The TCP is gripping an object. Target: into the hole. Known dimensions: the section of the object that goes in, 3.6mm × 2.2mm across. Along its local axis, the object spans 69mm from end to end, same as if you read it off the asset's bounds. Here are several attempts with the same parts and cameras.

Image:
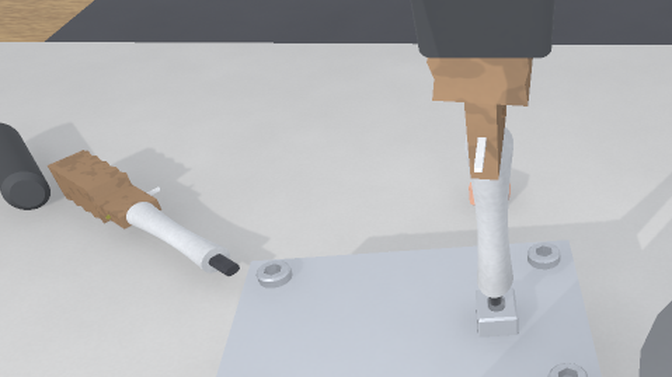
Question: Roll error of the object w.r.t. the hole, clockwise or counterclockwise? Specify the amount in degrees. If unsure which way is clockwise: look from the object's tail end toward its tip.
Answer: 10 degrees clockwise
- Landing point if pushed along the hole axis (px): (496, 302)
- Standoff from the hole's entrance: 1.2 mm

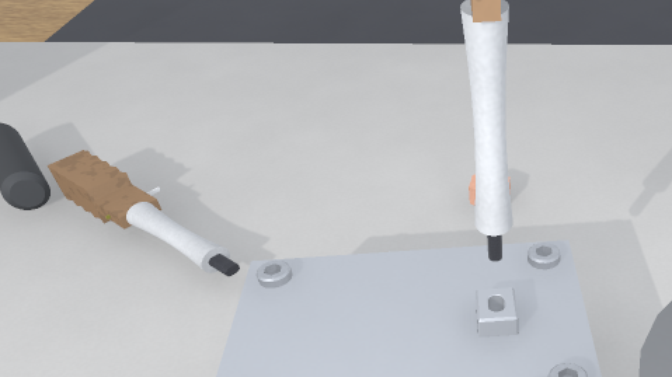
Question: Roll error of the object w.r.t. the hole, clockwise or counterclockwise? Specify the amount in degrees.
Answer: 0 degrees
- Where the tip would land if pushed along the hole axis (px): (497, 302)
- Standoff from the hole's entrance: 10.0 mm

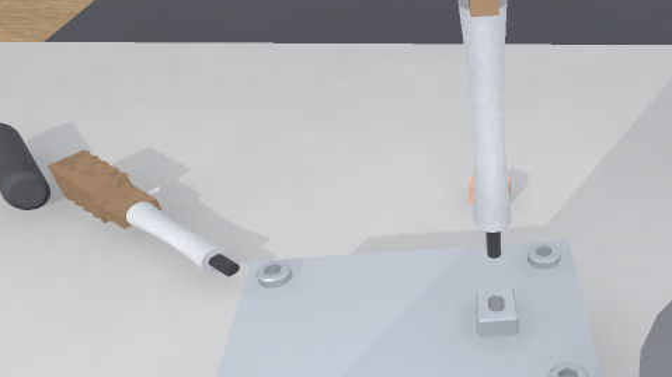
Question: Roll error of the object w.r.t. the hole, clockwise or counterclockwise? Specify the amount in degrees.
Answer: 0 degrees
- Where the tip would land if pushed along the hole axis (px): (496, 302)
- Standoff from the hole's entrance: 10.6 mm

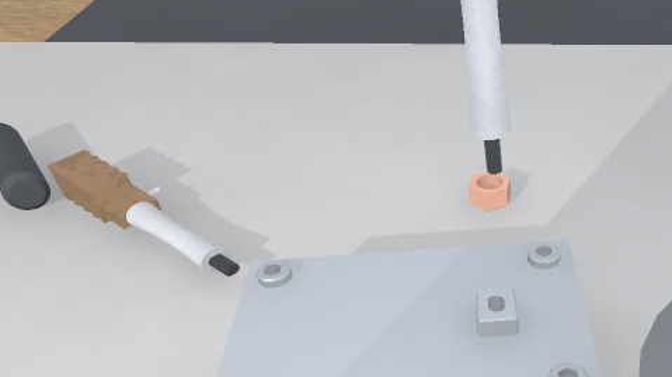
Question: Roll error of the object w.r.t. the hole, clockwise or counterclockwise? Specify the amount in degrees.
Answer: 0 degrees
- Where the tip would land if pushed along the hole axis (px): (499, 299)
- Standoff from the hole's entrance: 24.7 mm

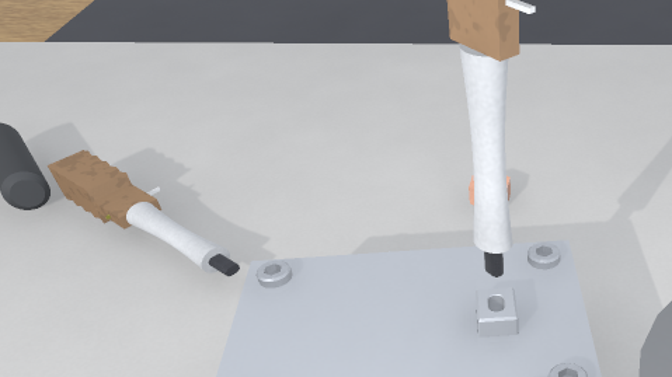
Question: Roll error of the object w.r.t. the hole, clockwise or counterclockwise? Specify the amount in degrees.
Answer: 36 degrees counterclockwise
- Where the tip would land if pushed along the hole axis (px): (495, 290)
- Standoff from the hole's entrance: 4.2 mm

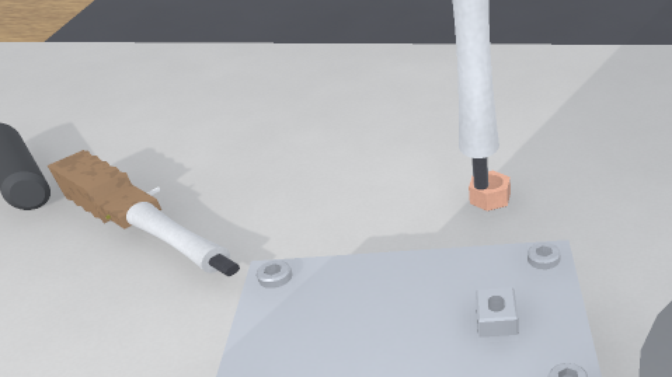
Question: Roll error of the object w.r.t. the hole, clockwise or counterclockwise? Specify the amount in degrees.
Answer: 1 degree clockwise
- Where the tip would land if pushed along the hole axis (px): (487, 290)
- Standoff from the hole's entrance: 20.8 mm

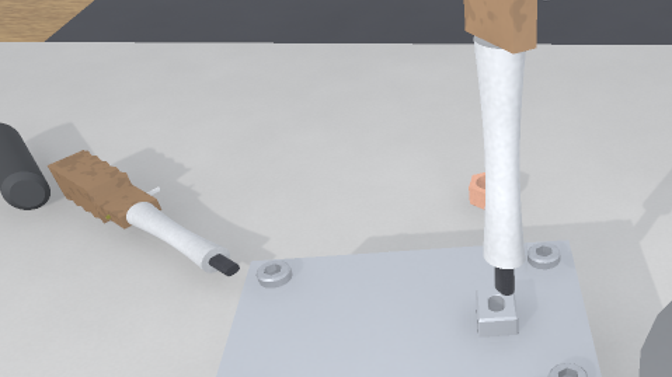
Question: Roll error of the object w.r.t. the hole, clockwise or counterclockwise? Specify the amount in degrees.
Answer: 30 degrees counterclockwise
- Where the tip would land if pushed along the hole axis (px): (505, 325)
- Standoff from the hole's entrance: 7.5 mm
